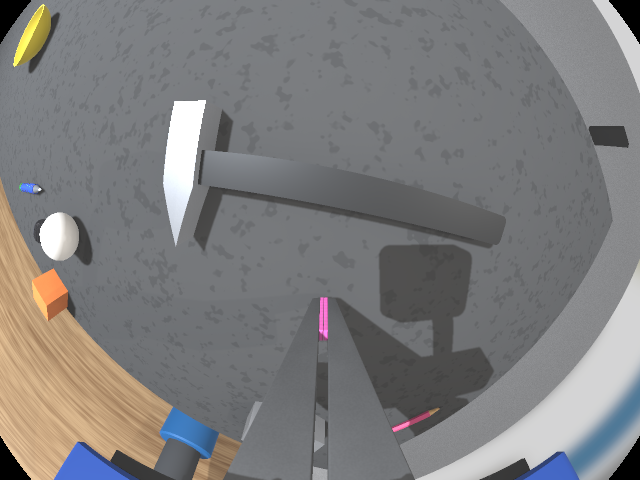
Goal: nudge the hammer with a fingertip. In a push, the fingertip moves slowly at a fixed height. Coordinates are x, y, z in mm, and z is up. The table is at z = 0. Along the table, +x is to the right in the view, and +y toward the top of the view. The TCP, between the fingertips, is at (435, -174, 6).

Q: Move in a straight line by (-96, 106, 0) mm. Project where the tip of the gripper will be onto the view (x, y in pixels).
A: (164, 132)

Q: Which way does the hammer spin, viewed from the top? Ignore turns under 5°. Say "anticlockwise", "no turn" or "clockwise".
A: clockwise
